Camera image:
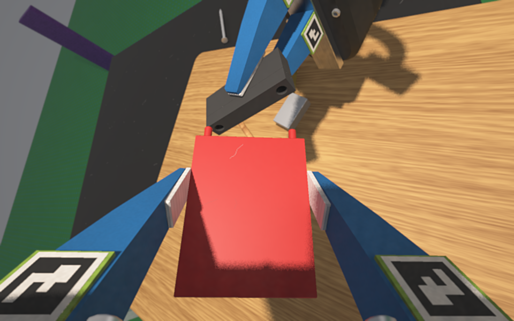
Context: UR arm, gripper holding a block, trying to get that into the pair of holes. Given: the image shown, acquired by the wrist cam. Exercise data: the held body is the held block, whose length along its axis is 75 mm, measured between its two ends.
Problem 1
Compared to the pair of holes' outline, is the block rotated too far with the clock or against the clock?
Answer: with

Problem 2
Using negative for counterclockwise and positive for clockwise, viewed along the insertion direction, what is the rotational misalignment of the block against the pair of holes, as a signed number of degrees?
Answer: +38°

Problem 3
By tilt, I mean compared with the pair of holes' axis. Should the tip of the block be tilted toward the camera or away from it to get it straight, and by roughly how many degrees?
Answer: Away from the camera, 5°

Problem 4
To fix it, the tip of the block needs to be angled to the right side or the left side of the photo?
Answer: It needs to be angled to the left side.

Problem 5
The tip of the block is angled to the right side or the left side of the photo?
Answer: It is angled to the right side.
